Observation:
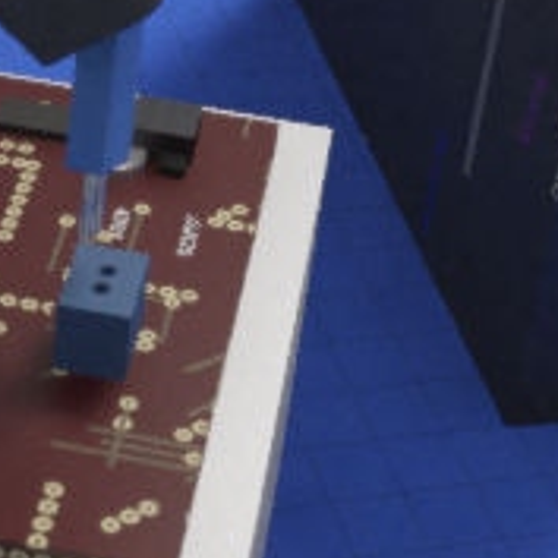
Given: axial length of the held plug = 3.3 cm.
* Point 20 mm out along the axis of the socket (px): (121, 90)
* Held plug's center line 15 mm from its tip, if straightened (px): (101, 94)
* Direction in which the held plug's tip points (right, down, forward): [-0.11, 0.98, 0.18]
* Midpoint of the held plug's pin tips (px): (89, 236)
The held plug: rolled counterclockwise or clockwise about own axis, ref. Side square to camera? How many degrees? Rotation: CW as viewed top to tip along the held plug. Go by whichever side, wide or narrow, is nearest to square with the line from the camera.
Can't tell exactly from this view: somewhere between 47° clockwise and 17° clockwise. A closer look or another angle would help.
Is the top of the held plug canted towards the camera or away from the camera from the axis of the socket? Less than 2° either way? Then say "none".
Away
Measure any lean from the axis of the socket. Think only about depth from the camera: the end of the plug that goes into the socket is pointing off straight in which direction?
Toward the camera
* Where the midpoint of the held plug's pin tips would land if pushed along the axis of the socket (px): (86, 268)
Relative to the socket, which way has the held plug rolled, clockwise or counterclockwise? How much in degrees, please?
Hard to tell from this view: somewhere between 39° clockwise and 9° clockwise. I'd look again from closer, or from another side.
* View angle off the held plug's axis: 74°
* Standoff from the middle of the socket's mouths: 3.6 mm
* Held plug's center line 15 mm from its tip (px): (107, 70)
